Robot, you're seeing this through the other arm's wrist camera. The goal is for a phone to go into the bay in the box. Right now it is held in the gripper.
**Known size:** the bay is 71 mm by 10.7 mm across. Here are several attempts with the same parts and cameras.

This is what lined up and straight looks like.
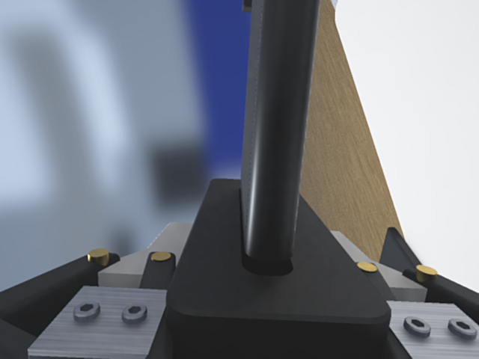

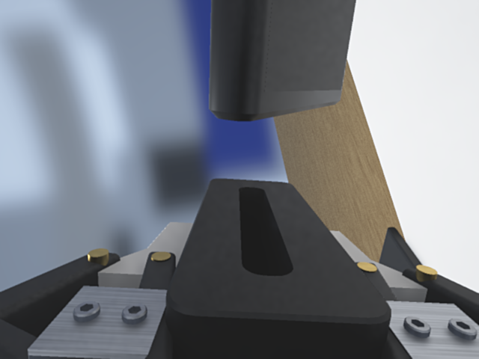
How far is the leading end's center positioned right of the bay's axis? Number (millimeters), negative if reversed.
8.0
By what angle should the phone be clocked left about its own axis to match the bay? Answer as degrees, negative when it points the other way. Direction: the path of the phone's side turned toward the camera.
-30.1
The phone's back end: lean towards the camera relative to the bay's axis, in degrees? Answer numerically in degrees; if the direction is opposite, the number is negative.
6.6
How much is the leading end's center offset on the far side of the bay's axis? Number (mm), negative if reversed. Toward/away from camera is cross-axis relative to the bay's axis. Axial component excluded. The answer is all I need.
-5.3
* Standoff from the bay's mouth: 32.3 mm

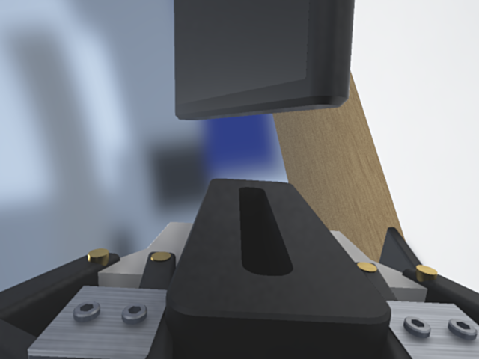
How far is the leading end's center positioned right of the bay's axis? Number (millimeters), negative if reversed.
-8.1
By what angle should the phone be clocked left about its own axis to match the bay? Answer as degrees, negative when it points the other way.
34.9
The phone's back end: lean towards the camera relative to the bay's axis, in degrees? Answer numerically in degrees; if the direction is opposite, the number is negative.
-4.6
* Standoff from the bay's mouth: 29.7 mm

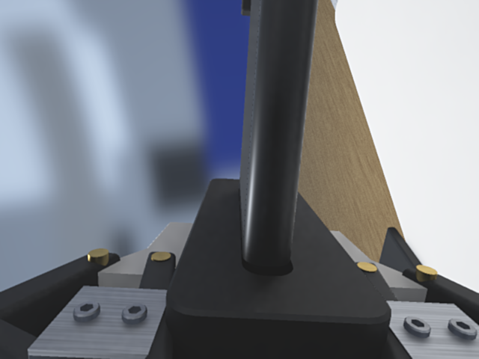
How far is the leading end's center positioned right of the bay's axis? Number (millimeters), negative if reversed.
-0.4
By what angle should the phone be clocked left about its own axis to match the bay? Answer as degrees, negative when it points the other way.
0.0
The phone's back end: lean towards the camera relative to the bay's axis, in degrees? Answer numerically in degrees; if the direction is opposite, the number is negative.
-0.1
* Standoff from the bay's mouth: 0.2 mm

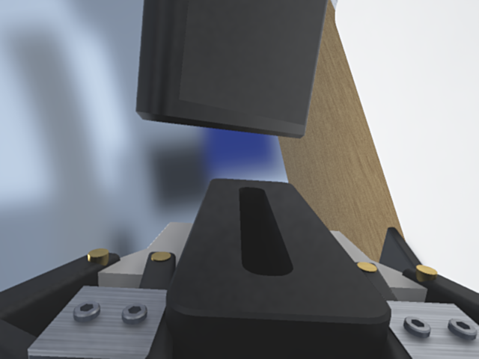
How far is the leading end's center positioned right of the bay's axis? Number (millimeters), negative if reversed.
-5.9
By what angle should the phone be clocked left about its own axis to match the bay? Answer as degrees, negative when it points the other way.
-37.7
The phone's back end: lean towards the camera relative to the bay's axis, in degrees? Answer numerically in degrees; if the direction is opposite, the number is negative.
-2.5
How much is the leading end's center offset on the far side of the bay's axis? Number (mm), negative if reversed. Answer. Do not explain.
1.1
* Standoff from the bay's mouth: 25.0 mm

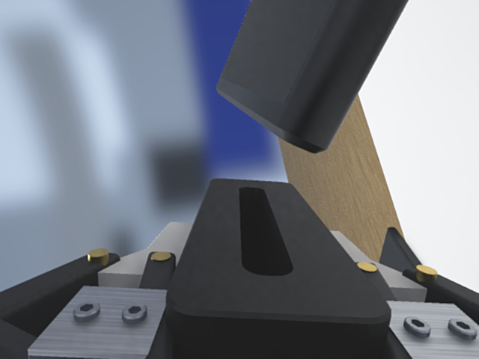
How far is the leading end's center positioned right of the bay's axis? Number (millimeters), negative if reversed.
-4.3
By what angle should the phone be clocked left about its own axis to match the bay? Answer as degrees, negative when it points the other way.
14.6
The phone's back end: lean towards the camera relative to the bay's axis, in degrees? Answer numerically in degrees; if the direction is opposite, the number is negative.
3.0
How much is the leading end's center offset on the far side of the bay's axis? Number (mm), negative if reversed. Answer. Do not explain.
-8.6
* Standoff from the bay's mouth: 30.5 mm

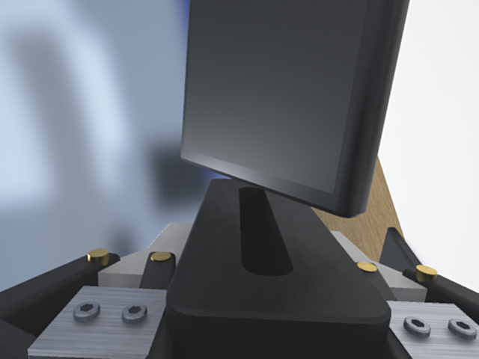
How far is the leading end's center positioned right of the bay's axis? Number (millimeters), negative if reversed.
-2.8
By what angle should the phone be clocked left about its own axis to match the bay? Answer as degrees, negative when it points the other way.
41.2
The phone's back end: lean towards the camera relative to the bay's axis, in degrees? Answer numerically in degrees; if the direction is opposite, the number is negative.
0.5
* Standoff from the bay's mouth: 10.5 mm
